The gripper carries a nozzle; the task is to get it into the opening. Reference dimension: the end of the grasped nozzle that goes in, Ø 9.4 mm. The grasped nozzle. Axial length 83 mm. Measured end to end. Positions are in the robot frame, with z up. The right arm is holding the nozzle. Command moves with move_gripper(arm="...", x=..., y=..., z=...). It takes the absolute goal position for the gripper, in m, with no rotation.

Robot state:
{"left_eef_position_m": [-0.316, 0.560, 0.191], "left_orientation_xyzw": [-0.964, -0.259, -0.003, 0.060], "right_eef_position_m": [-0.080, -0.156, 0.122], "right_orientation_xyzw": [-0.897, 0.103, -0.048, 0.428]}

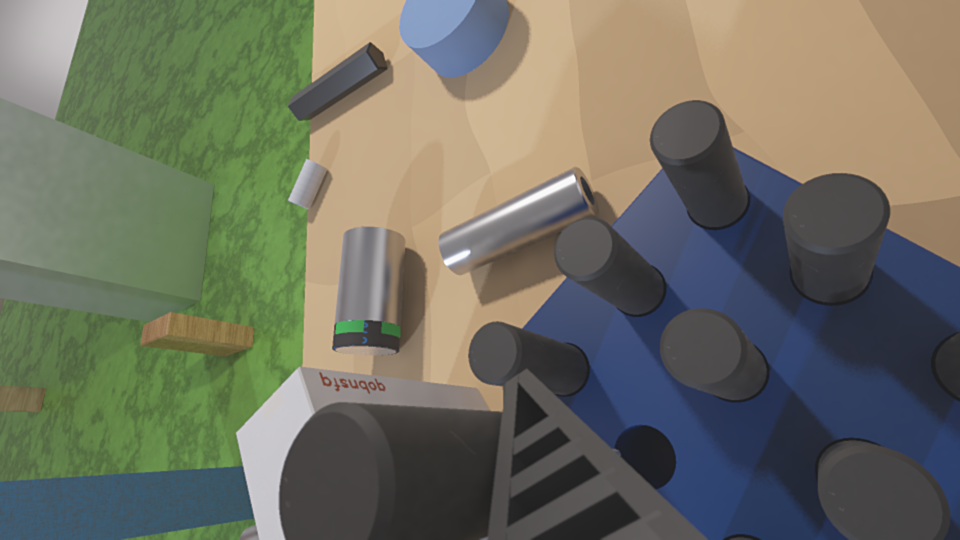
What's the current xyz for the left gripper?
[-0.316, 0.560, 0.191]
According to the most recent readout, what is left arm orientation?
[-0.964, -0.259, -0.003, 0.060]
